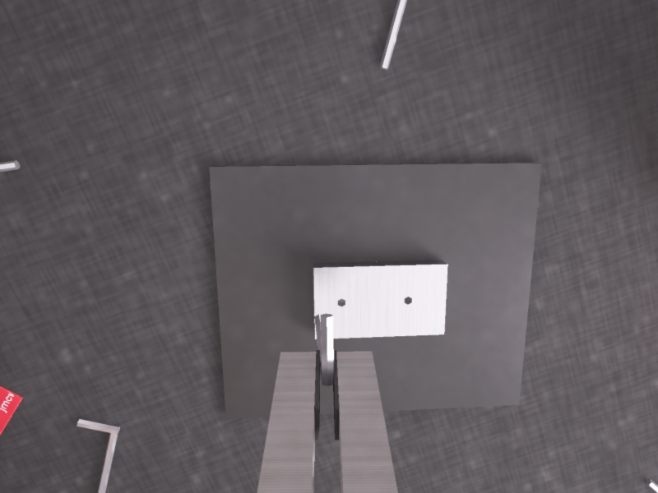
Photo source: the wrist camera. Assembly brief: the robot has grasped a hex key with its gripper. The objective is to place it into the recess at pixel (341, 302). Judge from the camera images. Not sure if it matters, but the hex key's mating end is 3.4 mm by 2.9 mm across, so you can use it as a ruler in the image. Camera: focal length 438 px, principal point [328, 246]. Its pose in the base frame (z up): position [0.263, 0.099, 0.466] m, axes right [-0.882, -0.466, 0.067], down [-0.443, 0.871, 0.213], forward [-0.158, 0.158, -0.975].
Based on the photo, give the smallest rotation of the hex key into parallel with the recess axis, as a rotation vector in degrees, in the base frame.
[-3, -1, 0]
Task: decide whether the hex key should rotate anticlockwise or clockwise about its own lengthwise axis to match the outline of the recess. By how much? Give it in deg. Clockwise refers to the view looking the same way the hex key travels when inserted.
Hard to tell from this view: somewhere between 11° clockwise and 19° anticlockwise. I'd look again from closer, or from another side.
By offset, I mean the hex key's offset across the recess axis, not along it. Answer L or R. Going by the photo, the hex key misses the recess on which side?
L
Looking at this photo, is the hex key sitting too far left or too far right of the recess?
It's sitting too far left.
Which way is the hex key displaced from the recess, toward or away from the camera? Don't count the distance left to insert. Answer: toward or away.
toward
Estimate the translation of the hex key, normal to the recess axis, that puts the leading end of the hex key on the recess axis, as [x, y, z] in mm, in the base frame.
[-11.6, -1.0, 0.0]
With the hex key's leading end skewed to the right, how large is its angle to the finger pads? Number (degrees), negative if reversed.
-3
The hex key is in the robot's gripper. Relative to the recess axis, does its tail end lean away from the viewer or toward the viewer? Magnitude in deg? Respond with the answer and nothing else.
Toward, 3°
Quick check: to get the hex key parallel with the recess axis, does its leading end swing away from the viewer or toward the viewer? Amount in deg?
Toward, 3°
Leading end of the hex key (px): [319, 318]
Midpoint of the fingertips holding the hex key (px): [326, 364]
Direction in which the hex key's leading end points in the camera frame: [-0.07, -0.16, 0.98]
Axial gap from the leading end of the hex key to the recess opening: 28 mm
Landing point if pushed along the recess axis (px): [315, 292]
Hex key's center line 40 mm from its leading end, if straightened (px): [325, 375]
